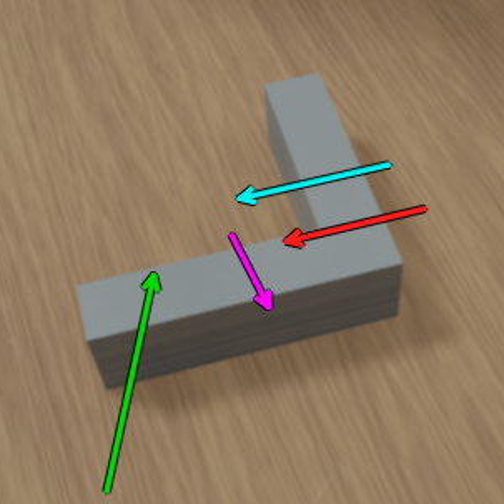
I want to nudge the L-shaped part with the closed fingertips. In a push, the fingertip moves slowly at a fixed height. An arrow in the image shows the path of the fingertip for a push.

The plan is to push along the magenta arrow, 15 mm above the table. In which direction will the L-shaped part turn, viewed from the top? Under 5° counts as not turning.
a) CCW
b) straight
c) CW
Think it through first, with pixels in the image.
The push goes from [231, 235] to [268, 307].
In the image, it goes mostly down.
The center of mass is at [278, 244].
The push's line passes left of the center of mass.
Pushing down, left of the center of mass, turns it counterclockwise.
Answer: a
